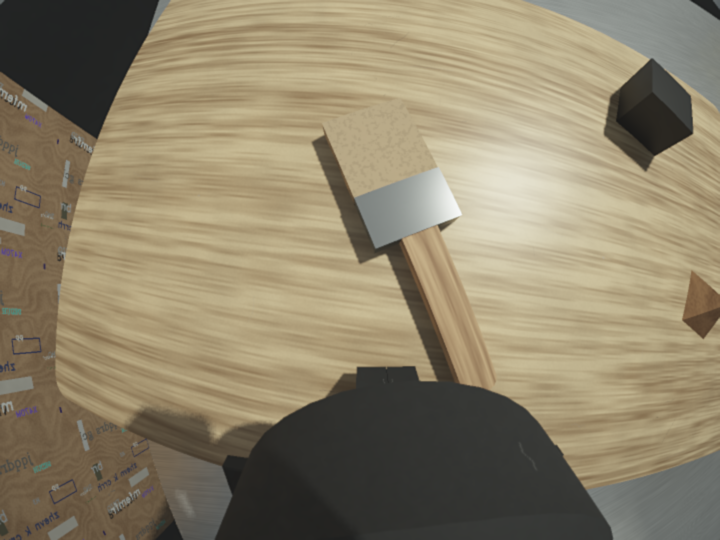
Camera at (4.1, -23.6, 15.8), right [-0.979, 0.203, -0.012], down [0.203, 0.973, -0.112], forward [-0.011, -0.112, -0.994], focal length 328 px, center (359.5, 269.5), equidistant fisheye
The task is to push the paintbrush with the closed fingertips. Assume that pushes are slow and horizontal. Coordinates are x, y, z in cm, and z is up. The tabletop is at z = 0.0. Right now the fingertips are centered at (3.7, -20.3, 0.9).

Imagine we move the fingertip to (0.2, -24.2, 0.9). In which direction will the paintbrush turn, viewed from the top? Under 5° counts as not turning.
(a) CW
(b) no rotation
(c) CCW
c

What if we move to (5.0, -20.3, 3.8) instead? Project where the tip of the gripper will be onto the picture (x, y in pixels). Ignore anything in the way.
(356, 396)

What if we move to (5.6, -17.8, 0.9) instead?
(355, 431)

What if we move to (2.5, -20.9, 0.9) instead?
(408, 356)

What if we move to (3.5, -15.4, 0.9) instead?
(409, 465)

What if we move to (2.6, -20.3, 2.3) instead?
(414, 374)

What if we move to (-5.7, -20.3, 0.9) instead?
(560, 325)
